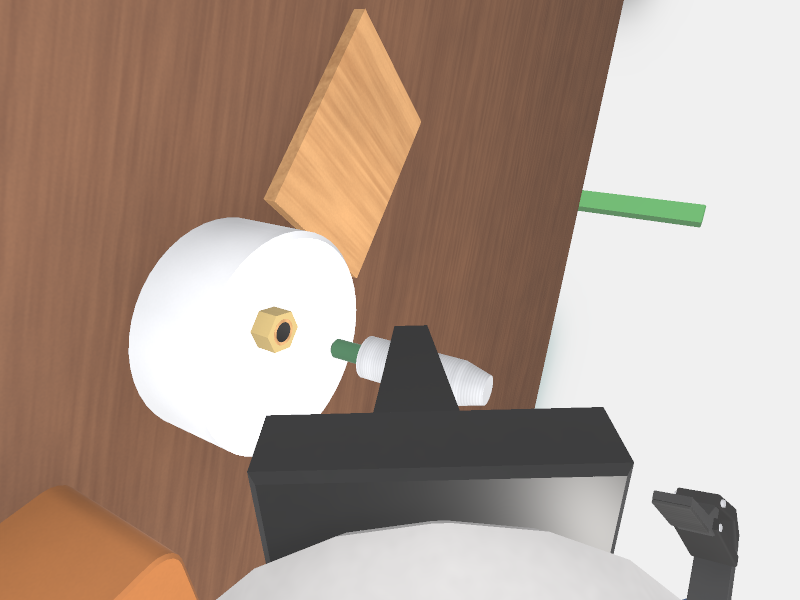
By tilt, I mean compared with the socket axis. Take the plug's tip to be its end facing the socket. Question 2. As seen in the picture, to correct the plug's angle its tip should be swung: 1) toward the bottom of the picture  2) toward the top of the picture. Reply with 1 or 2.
2
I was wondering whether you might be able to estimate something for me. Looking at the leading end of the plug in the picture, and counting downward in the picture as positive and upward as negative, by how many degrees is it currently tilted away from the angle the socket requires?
+1.6°
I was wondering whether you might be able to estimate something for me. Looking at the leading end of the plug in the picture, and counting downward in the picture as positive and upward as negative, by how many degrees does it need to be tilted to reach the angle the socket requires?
-1.6°
